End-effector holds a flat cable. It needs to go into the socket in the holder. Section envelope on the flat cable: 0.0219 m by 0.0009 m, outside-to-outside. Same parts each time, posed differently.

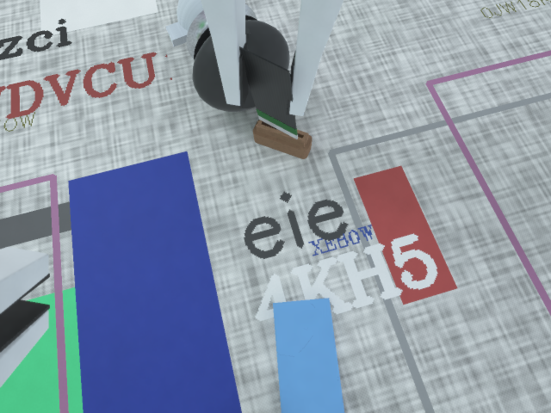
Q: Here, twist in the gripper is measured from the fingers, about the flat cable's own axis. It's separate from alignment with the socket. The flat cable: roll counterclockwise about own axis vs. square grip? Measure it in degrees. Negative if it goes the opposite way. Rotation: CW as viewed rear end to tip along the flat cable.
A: -22
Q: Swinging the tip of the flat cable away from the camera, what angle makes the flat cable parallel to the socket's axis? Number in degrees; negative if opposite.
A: -5
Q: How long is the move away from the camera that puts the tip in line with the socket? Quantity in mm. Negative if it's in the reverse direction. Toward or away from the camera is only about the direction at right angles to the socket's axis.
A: 4.1
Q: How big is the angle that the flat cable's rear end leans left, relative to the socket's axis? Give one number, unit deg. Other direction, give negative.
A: 5
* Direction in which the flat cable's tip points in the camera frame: [0.10, 0.28, 0.95]

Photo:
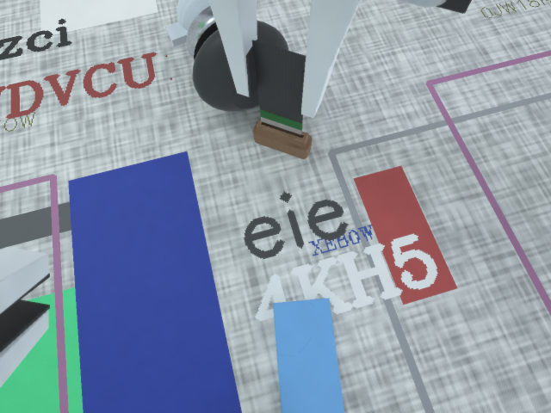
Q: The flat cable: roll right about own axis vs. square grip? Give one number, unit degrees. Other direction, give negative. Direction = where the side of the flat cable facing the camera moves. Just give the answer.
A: 0
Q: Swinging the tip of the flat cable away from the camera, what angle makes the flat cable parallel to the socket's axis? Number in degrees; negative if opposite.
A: 0
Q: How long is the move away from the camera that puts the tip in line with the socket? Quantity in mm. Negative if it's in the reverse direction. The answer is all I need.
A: -0.1
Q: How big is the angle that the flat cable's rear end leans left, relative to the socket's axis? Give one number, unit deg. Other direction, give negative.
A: 0
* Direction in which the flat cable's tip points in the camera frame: [0.02, 0.38, 0.93]

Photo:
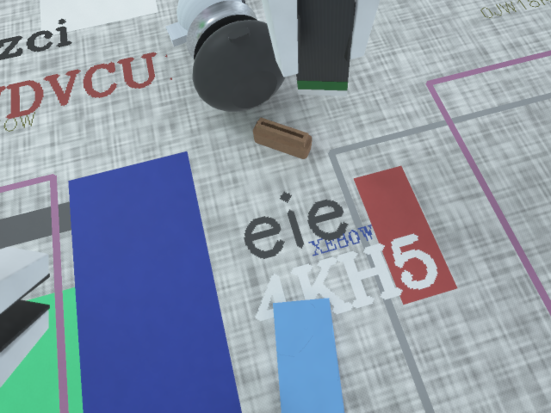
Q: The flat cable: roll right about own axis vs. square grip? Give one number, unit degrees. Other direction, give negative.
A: -25
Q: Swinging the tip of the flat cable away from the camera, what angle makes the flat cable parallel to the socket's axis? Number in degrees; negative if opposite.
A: -3
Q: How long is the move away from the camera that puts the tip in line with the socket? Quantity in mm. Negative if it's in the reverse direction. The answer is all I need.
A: -5.0
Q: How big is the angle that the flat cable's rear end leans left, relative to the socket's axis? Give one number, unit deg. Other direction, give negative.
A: 6
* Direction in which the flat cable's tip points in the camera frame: [0.12, 0.33, 0.94]

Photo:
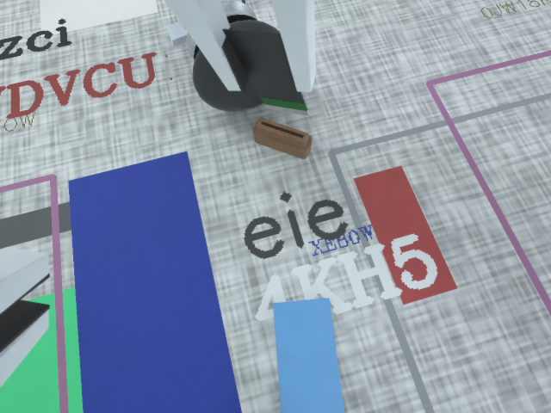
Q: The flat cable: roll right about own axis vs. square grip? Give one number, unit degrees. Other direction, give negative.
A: -8
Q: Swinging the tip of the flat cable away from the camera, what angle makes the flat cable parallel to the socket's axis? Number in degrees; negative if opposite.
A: -4
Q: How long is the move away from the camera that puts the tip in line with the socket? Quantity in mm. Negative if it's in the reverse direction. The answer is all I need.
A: -1.1
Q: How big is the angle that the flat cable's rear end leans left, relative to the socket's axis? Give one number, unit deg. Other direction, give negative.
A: 14
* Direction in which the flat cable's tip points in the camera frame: [0.26, 0.30, 0.92]

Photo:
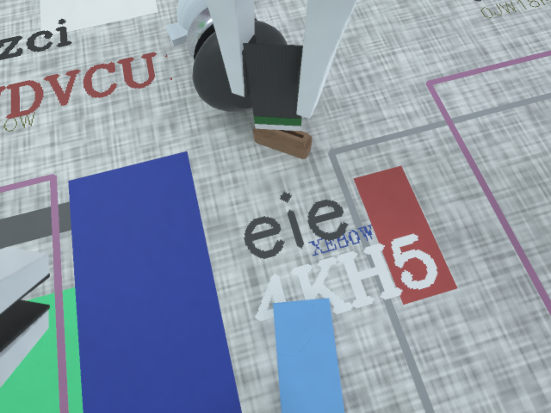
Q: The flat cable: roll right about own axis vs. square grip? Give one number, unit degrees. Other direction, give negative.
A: 18
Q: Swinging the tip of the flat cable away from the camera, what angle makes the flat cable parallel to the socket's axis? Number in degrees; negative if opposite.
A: 0
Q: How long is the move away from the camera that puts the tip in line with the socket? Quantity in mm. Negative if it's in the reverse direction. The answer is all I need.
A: 5.8
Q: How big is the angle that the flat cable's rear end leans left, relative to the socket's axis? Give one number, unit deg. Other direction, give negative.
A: 0
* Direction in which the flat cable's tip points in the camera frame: [0.02, 0.38, 0.93]

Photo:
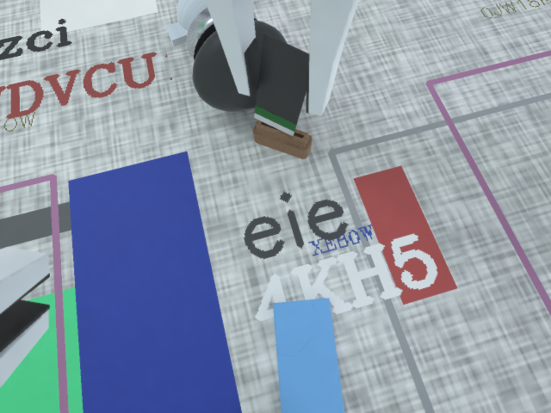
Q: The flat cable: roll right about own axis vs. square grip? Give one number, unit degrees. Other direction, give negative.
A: -2
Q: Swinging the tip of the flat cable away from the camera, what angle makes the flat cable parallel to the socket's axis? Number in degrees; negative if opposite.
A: 1
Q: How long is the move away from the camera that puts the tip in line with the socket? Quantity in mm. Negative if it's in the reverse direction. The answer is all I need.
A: -0.8
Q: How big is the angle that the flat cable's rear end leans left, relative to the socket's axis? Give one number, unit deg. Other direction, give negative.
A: -9
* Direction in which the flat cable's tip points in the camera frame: [-0.13, 0.40, 0.91]

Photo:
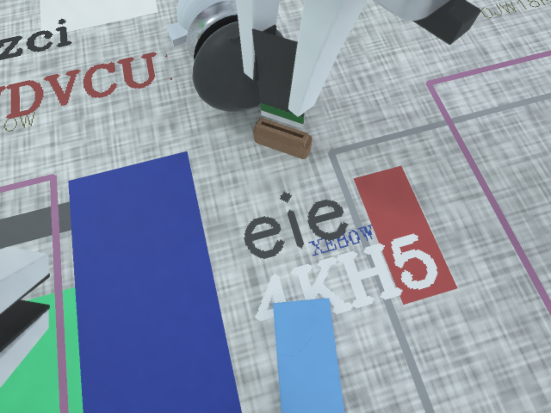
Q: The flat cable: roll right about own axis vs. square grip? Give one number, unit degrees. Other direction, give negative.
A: 23
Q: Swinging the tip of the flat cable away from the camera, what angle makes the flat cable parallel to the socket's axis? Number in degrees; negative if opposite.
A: 0
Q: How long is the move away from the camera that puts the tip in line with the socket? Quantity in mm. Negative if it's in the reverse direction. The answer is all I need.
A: -0.4
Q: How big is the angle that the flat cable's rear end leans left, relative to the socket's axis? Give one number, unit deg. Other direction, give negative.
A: 0
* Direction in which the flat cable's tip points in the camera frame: [0.02, 0.38, 0.93]

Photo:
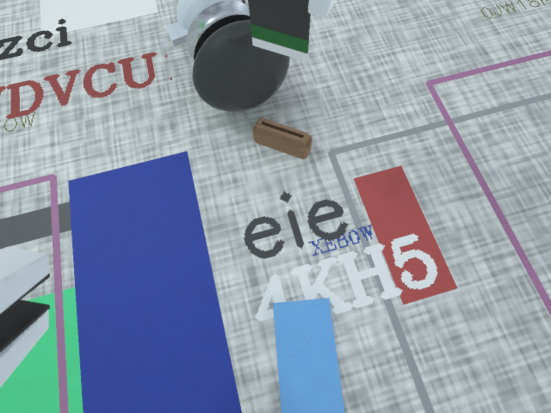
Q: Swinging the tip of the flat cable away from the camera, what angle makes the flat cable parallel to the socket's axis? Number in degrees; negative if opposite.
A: 0
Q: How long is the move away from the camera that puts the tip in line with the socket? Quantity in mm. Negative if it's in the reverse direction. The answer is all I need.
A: 0.0
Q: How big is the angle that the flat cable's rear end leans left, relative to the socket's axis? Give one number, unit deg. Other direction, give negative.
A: 0
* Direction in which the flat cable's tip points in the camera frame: [0.02, 0.38, 0.93]
